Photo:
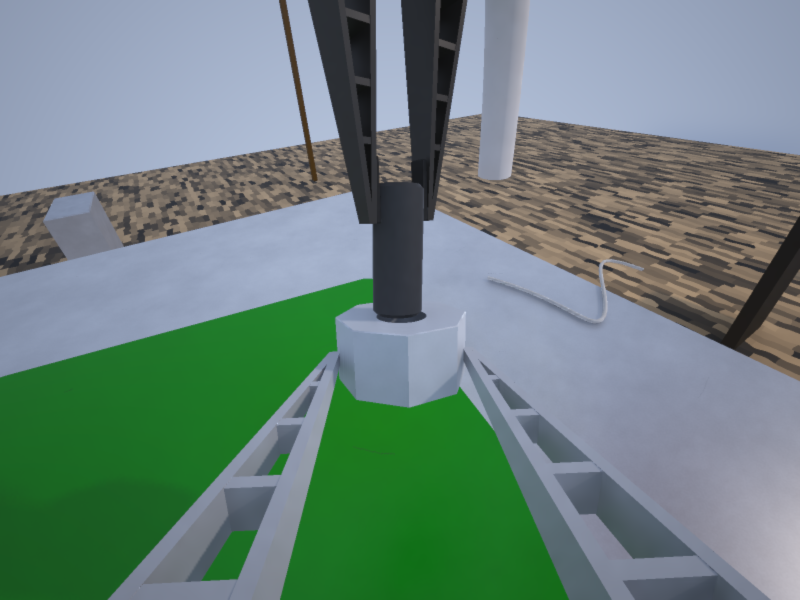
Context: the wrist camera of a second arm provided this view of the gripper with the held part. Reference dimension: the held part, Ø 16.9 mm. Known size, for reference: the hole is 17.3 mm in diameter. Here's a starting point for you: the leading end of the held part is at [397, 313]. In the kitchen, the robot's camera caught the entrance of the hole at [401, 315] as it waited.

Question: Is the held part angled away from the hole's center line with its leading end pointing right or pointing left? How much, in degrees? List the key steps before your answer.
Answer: Leading end at [397, 313]
30 mm back along its center line: [397, 225]
If it were straight, that would be at [395, 225]
The difference has a component of 2.8 px right
At about 3.03 px/mm, that's 2.8 / 3.03 = 0.9 mm
Its rear end leans asin(0.9 / 30) = 2° that way, so its leading end points left
So: left, 2°
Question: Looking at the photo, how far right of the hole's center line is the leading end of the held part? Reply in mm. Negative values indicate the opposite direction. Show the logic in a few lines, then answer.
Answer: Leading end at [397, 313], hole at [401, 315]
Gap along the axis ≈ 0.5 mm
Pushed straight in, it lands at [397, 314]
Its miss has a component of 4.0 px left
Scale that way ≈ 2.89 px/mm
Offset = 4.0 / 2.89 = 1.4 mm
So: -1.4
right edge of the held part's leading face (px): [417, 313]
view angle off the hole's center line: 74°
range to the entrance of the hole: 12.4 cm
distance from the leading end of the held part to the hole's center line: 2.0 mm
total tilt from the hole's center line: 2°
